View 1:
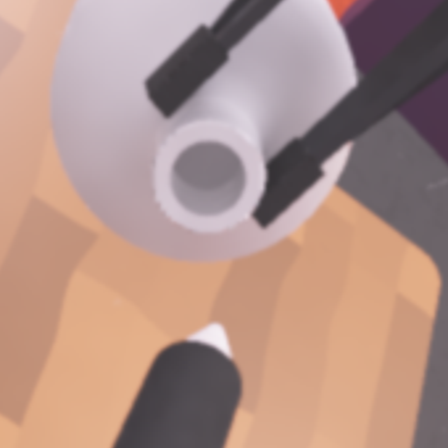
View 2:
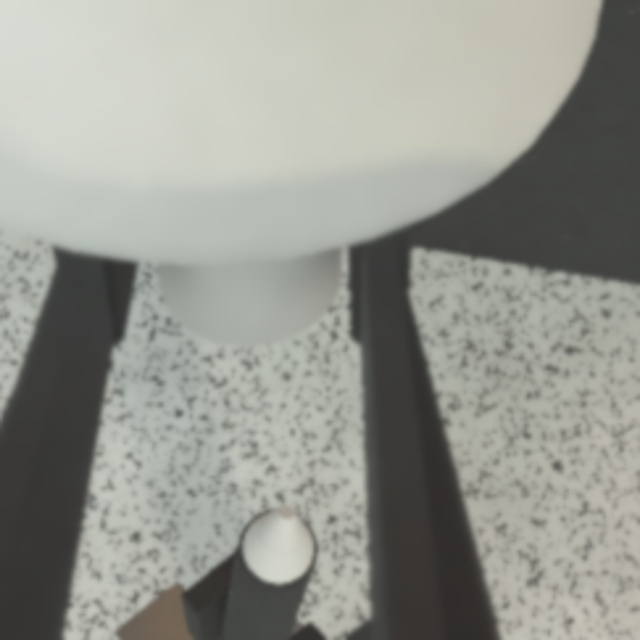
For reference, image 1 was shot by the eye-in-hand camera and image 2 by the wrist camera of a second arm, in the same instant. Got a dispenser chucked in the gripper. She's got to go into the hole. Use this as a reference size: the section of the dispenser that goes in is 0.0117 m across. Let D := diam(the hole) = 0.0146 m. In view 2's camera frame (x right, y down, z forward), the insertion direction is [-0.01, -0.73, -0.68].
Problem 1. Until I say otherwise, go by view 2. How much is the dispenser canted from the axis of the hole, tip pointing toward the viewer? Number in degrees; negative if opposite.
+10
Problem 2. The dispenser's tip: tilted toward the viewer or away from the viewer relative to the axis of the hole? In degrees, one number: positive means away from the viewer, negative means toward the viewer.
-10
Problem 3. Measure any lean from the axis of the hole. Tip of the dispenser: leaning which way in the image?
Right
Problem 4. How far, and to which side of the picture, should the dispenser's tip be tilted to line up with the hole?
7° to the left
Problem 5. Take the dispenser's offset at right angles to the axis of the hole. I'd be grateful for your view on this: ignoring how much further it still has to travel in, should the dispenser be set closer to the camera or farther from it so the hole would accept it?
closer
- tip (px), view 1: x=215, y=331
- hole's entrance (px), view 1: x=208, y=179
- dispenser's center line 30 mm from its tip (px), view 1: x=175, y=433
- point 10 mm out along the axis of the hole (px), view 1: x=209, y=197
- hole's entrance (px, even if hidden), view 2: x=251, y=275
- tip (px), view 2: x=287, y=512
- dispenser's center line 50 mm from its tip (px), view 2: x=262, y=609
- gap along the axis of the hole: 58.1 mm
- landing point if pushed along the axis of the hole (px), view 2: x=271, y=260
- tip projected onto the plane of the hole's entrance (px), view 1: x=206, y=196
